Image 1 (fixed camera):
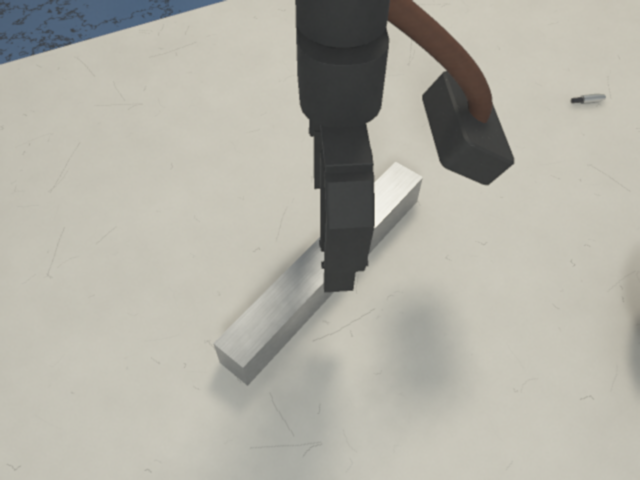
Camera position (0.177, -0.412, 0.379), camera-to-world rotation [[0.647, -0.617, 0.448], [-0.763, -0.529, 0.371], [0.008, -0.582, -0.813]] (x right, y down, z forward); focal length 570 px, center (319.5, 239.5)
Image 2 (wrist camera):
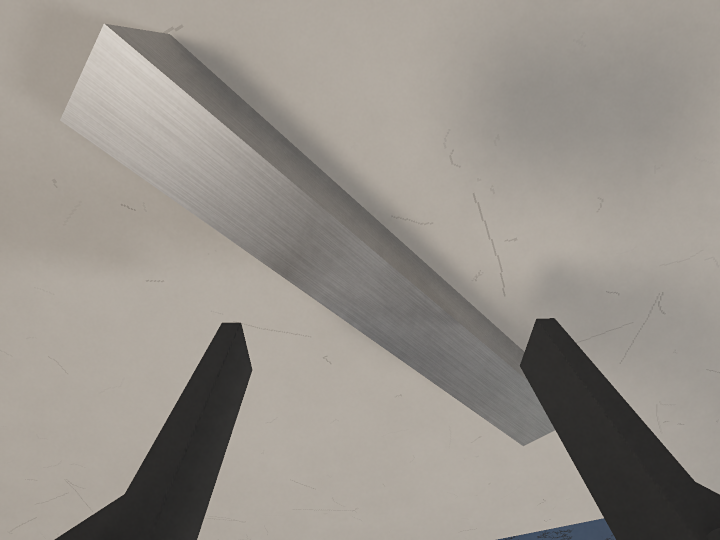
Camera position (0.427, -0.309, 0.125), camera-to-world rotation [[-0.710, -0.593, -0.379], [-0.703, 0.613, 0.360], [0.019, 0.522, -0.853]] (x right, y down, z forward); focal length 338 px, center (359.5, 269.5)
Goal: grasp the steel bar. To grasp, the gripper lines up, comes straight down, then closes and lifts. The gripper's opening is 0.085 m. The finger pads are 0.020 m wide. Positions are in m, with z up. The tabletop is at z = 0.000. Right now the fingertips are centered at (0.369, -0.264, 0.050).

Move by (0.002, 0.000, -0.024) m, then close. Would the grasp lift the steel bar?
No

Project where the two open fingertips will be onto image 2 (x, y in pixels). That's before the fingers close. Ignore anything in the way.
(259, 296) and (493, 293)

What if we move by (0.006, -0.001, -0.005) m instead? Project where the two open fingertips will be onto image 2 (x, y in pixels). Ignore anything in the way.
(236, 323) and (513, 319)

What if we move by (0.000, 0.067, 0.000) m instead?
(142, 442) and (371, 438)

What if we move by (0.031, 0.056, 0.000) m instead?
(66, 390) and (327, 386)

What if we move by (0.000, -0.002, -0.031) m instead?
(272, 285) and (495, 283)
